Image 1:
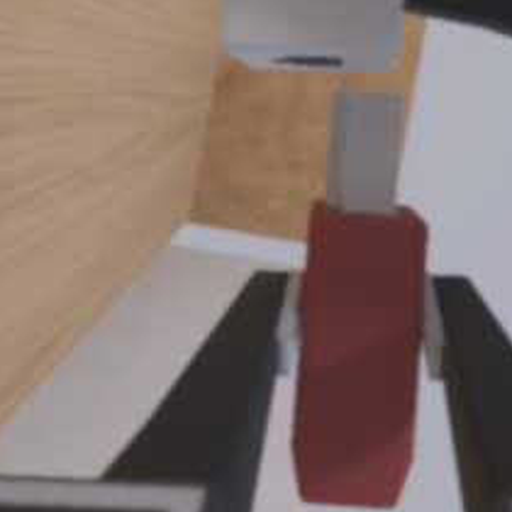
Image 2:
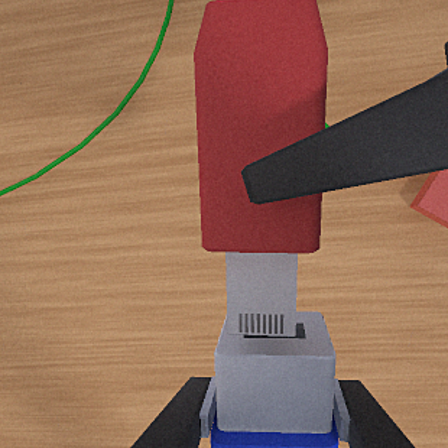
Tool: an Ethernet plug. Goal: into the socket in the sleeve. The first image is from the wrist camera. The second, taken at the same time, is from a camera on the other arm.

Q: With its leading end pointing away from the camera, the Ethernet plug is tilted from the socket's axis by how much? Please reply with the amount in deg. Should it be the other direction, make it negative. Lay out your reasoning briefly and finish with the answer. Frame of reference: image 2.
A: If it were straight, the Ethernet plug would be seen about 65° from end-on
It's seen about 67° from end-on
Its tail end leans 67 - 65 = 2° further from the camera, so its leading end points nearer to the camera
=> -2

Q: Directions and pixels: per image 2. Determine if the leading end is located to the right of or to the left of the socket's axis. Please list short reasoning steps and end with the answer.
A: Leading end at (262, 328), socket at (274, 330)
Gap along the axis ≈ 4.0 mm
Pushed straight in, it lands at (262, 348)
Its miss has a component of 11.6 px to the left
Scale that way ≈ 5.19 px/mm
Offset = 11.6 / 5.19 = 2.2 mm
=> Left

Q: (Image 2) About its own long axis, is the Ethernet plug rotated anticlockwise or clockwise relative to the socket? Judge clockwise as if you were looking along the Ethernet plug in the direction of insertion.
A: Clockwise

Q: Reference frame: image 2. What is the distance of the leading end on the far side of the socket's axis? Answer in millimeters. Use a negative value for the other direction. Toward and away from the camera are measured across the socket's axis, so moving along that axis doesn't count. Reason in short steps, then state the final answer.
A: Image 2: leading end at (262, 328), socket at (274, 330)
Image 1: leading end at (374, 95), socket at (315, 61)
Let g be the gap along the axis, d the offset away from image 2's camera, and s the offset to the right in image 2
s ≈ -2.2 mm
In image 2 it looks 0.3 mm out along the axis: 0.9 g + 0.43 d + 0.01 s = 0.3
In image 1 it looks 8.0 mm across the axis (right is positive): -1.0 d - 0.09 s = 8.0
Solving: g = 4.1 mm, d = -7.8 mm
=> -7.8
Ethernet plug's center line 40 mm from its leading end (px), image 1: (351, 405)
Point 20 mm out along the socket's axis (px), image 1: (309, 216)
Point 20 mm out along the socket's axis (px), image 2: (275, 232)
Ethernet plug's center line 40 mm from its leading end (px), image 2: (263, 80)
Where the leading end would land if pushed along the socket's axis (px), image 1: (375, 65)

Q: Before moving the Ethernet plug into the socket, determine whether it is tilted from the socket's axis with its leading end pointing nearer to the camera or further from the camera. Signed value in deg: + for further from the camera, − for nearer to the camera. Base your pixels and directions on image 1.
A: 0
